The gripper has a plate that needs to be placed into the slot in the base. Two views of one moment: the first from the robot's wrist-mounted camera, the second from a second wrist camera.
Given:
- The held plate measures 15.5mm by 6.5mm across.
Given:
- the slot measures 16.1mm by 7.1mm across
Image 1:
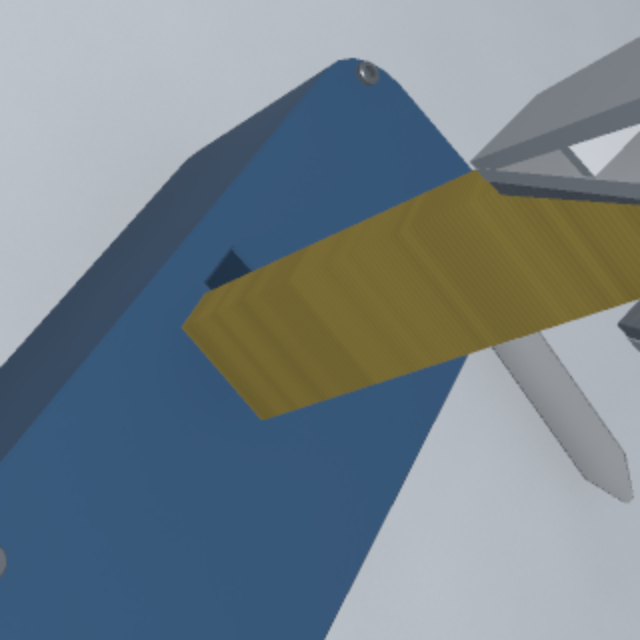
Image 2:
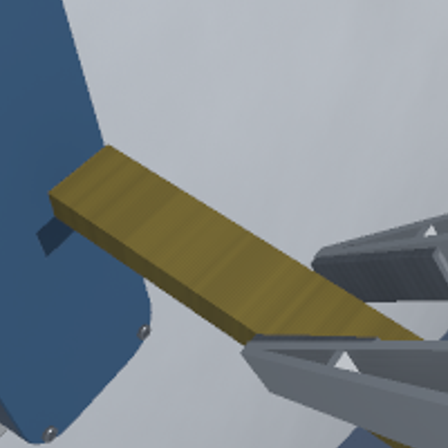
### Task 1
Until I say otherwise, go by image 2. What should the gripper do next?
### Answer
Tilt the plate's rear end 6° up in the image and 4° closer to the camera, pivoting on its tip. Shift the plate 8 mm down in the image and 10 mm farther from the camera. Then push it straight in.
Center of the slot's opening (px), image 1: (260, 309)
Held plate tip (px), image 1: (232, 356)
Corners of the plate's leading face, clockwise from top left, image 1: (203, 293), (281, 384), (260, 421), (180, 327)
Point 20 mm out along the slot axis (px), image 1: (359, 267)
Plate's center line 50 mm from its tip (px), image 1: (593, 216)
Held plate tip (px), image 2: (80, 179)
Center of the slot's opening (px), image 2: (70, 220)
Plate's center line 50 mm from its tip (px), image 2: (298, 321)
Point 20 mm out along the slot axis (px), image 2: (146, 259)
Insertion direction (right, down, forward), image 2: [-0.81, -0.42, 0.42]
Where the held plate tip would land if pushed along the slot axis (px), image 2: (58, 169)
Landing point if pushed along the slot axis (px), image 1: (205, 366)
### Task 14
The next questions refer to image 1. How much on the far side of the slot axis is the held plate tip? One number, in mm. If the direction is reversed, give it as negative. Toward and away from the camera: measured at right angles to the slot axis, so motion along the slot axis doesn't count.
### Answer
-12
